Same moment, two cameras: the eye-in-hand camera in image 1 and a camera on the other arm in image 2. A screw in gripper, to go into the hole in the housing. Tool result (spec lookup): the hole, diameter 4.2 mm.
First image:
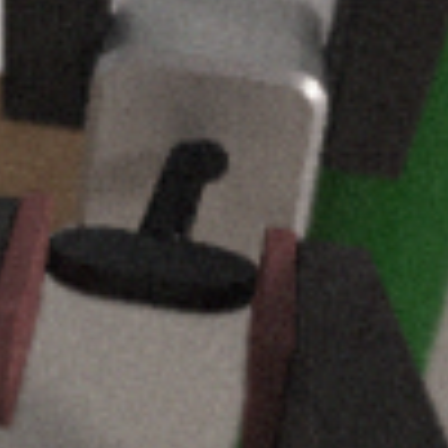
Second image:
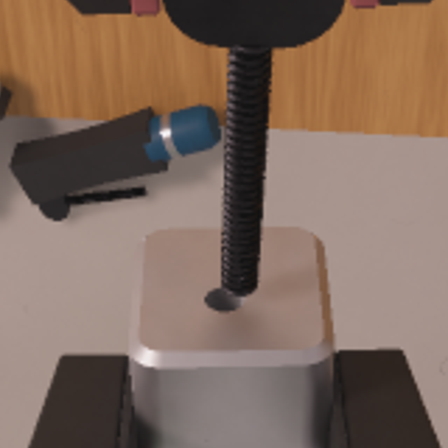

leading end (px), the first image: (188,162)
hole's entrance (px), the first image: (206,161)
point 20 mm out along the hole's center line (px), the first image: (194,249)
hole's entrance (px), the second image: (224,299)
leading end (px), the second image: (239,284)
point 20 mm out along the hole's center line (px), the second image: (221,130)
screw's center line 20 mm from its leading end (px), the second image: (246,127)
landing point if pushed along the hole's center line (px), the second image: (239,302)
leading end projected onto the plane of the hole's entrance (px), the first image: (190,152)
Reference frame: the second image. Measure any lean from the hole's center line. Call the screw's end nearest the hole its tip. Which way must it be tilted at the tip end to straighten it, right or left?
right
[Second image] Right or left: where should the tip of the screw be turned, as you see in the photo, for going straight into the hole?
right
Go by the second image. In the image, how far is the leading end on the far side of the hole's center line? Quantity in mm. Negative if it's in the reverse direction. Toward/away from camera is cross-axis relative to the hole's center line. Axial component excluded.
-0.6
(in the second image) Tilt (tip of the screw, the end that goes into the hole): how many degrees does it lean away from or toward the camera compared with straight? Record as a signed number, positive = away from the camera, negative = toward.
7°
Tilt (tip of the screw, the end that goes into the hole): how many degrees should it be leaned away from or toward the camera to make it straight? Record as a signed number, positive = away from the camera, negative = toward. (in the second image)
-7°
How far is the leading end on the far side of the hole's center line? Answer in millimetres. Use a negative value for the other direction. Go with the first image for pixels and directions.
-0.6
